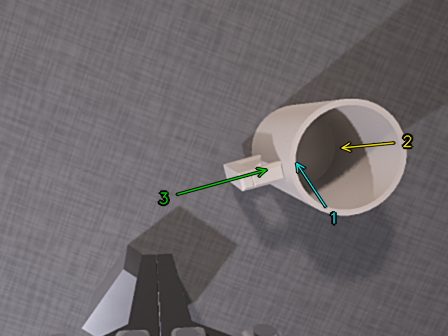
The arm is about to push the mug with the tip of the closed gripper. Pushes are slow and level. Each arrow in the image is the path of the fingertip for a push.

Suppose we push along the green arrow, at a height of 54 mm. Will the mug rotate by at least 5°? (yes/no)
no
